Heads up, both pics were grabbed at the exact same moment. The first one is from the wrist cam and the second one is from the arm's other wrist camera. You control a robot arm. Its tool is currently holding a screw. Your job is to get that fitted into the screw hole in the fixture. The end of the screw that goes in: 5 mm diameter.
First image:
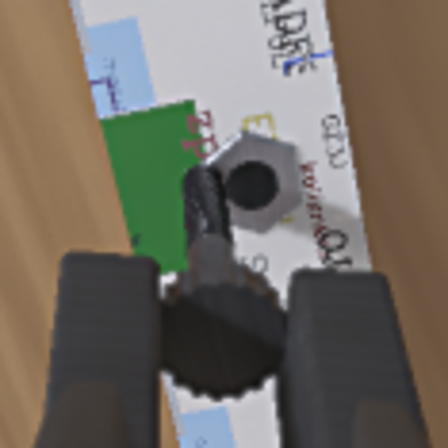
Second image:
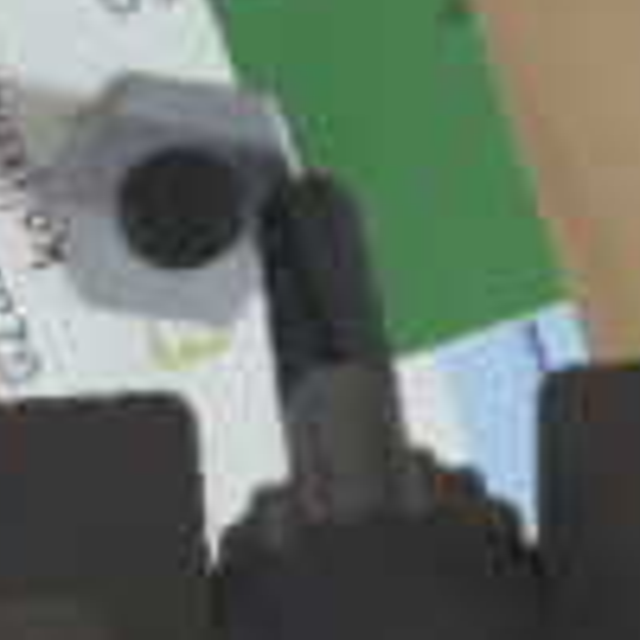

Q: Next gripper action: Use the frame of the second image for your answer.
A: Shift the screw 5.7 mm left and 0.8 mm closer to the camera. Then push it straight in.
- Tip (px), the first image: [203, 182]
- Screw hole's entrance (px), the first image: [252, 185]
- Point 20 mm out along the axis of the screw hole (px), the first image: [266, 257]
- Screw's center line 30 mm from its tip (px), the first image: [216, 298]
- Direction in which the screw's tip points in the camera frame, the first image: [0.02, -0.38, 0.93]
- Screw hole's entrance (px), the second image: [180, 209]
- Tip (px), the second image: [307, 221]
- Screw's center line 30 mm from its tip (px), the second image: [362, 537]
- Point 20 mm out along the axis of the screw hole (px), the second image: [195, 401]
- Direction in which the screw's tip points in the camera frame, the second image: [-0.01, -0.49, 0.87]
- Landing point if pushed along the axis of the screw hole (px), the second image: [305, 210]
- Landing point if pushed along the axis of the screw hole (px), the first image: [202, 178]
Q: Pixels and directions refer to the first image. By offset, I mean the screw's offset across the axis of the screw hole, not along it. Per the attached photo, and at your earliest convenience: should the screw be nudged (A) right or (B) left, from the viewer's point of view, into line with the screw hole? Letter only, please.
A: A
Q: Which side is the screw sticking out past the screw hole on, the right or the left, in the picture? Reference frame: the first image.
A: left
